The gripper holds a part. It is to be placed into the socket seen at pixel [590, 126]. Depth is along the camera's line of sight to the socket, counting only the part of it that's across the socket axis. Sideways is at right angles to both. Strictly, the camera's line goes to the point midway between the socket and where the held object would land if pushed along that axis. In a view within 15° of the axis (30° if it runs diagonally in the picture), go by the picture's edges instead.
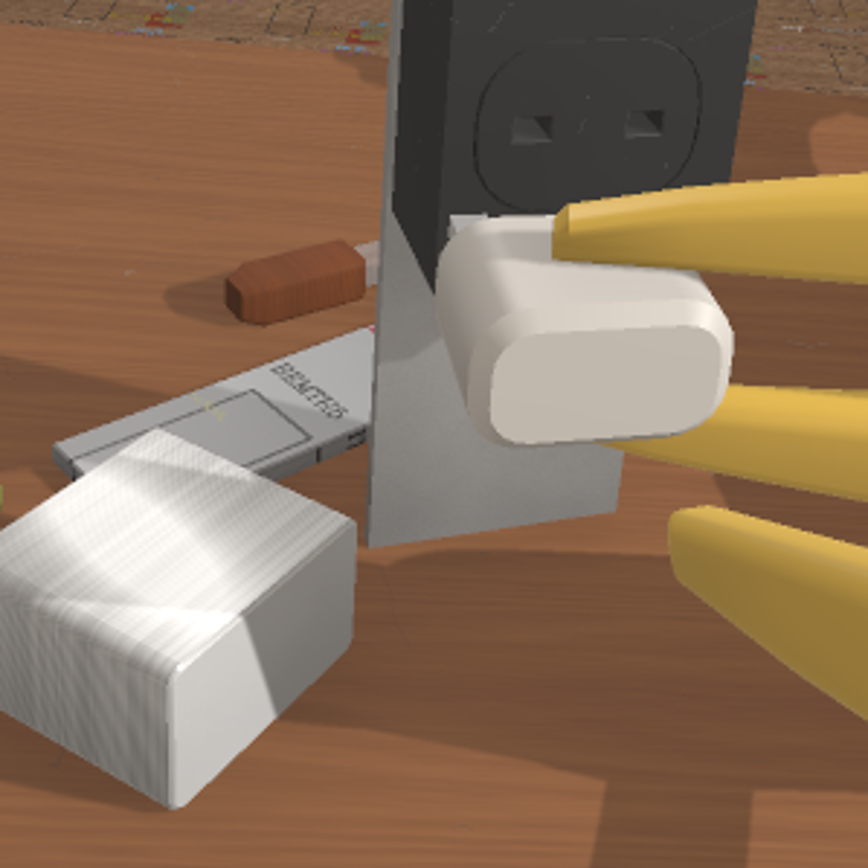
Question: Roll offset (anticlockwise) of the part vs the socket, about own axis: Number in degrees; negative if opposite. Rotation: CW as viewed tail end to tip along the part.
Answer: 0
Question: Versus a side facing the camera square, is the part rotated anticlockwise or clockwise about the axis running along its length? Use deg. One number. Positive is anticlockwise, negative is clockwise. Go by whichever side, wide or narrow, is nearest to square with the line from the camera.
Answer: -27
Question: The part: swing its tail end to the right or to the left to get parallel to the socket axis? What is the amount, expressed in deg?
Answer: Right, 3°
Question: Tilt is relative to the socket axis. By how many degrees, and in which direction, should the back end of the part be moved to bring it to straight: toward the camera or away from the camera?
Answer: 4°, away from the camera
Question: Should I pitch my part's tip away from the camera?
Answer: No.
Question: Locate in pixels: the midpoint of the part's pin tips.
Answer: [529, 221]
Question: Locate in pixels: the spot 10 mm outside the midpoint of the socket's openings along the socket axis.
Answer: [608, 150]
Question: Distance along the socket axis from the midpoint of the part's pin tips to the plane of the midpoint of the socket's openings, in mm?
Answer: 16.8 mm
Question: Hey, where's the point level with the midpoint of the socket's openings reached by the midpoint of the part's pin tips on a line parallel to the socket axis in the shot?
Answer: [501, 177]
